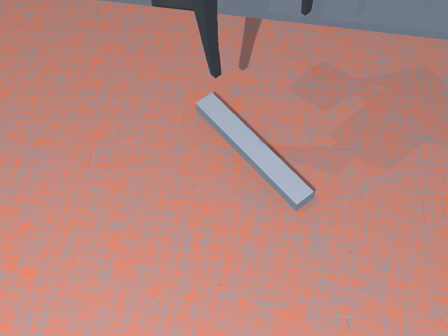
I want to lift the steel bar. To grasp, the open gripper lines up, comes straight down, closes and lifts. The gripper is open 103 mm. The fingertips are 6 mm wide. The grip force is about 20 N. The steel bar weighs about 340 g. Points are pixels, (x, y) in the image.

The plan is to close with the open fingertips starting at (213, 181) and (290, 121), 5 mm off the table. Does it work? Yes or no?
Yes
